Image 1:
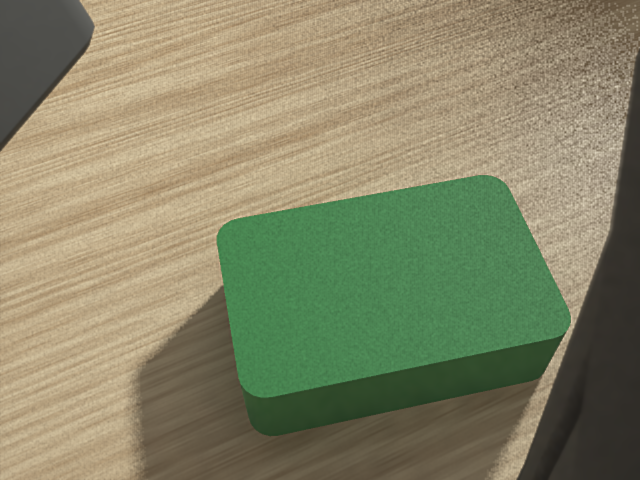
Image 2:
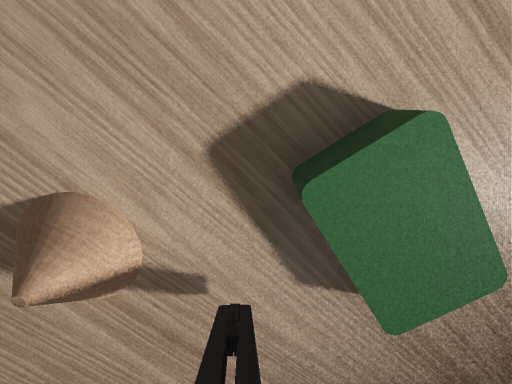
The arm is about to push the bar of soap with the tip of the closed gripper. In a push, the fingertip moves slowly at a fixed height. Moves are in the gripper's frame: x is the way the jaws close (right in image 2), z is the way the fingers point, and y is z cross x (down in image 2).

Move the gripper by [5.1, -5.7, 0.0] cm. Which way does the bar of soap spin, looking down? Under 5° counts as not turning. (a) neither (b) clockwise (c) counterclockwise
b

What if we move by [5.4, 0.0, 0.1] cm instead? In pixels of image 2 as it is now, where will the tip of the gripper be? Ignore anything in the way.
[347, 308]
